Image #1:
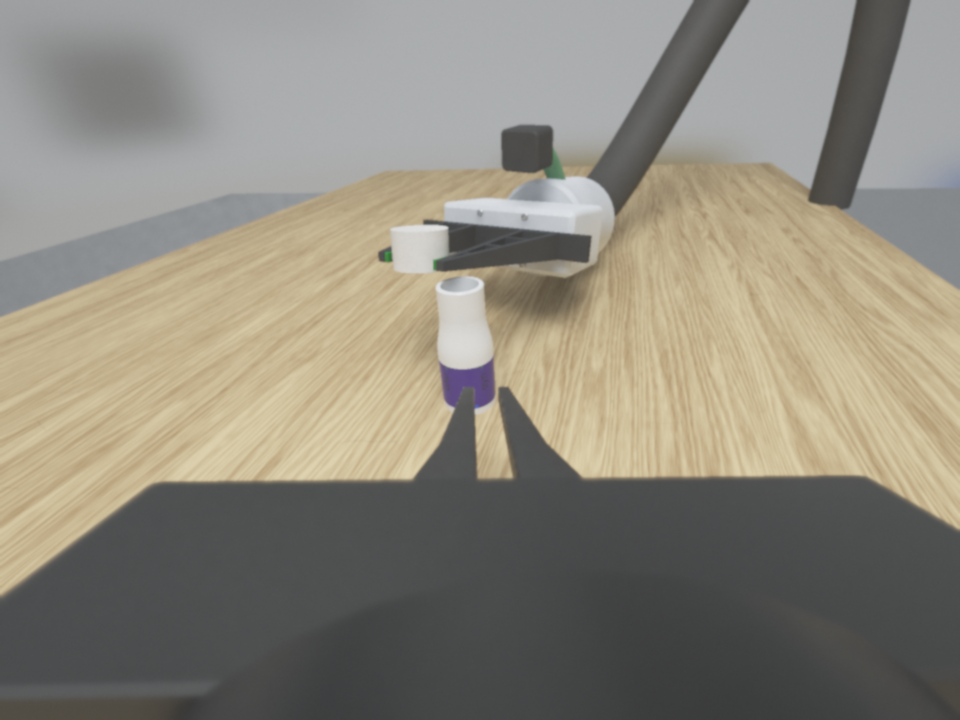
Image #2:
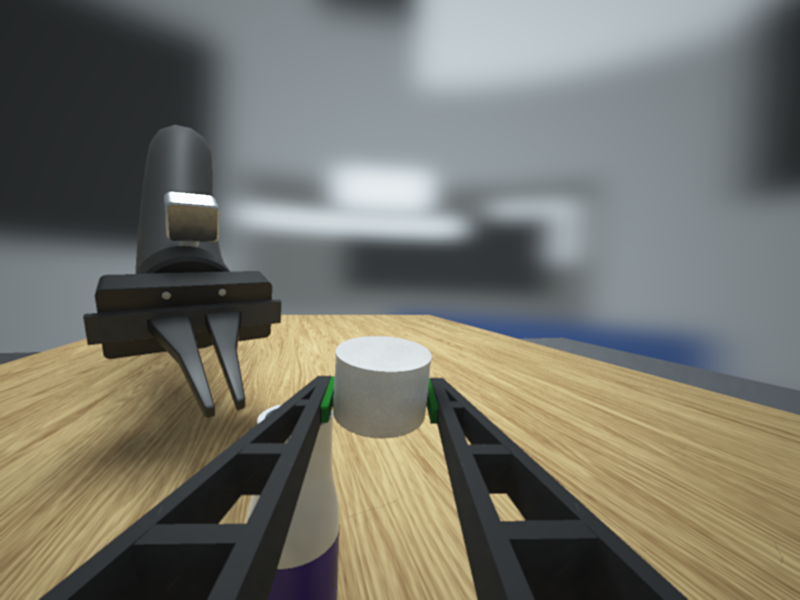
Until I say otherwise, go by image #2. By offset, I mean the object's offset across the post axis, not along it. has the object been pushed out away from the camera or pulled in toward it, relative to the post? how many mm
pulled in toward the camera, 8.5 mm
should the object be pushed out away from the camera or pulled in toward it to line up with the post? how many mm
pushed out away from the camera, 8.5 mm
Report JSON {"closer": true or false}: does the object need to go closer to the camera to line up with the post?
{"closer": false}
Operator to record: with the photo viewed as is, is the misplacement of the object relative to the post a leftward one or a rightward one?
Rightward
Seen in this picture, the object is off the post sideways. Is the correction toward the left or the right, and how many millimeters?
Toward the left, 26.9 mm
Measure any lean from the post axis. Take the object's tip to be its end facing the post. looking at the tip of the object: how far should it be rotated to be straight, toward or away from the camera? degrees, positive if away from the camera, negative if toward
-9°
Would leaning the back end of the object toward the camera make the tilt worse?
Yes
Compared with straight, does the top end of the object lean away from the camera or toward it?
toward
